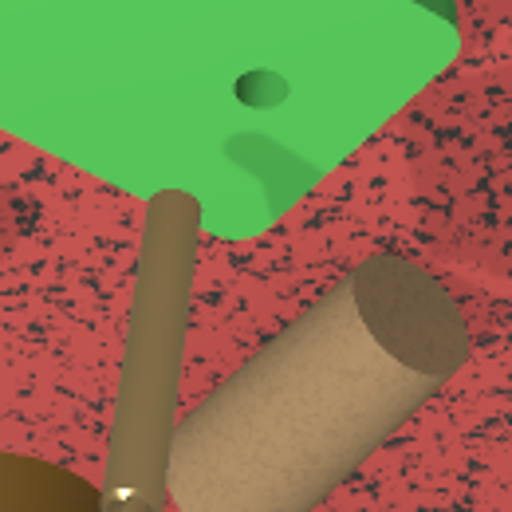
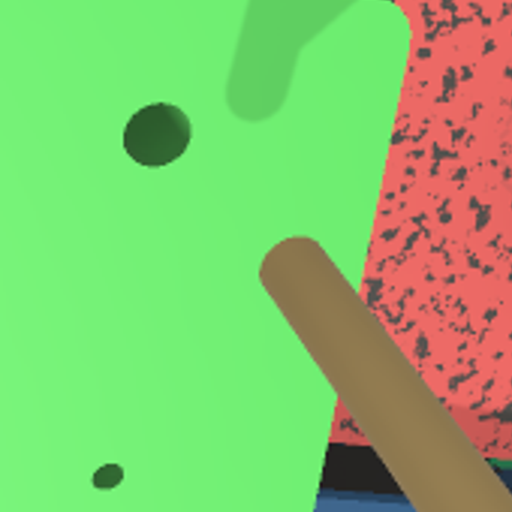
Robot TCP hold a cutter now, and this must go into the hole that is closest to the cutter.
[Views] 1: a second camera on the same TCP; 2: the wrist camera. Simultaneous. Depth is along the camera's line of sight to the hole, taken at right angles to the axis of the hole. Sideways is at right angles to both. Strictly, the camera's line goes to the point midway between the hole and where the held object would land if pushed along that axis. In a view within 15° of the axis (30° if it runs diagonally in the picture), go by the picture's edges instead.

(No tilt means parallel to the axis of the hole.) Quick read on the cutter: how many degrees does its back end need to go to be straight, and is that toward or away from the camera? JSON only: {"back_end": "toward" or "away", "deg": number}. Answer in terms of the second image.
{"back_end": "toward", "deg": 4}
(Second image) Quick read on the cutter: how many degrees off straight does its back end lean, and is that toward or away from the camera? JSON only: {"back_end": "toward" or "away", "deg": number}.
{"back_end": "away", "deg": 4}
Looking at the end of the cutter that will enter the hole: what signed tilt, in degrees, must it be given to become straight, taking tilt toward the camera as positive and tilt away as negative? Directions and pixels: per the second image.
-4°
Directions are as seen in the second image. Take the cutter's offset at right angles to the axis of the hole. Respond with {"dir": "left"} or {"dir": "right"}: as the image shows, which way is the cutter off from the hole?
{"dir": "right"}
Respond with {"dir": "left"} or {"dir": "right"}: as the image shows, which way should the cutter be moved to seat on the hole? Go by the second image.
{"dir": "left"}
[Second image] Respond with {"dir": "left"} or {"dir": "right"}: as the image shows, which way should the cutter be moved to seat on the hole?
{"dir": "left"}
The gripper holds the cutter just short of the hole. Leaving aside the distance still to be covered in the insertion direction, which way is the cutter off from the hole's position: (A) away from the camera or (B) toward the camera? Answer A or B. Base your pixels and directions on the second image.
A
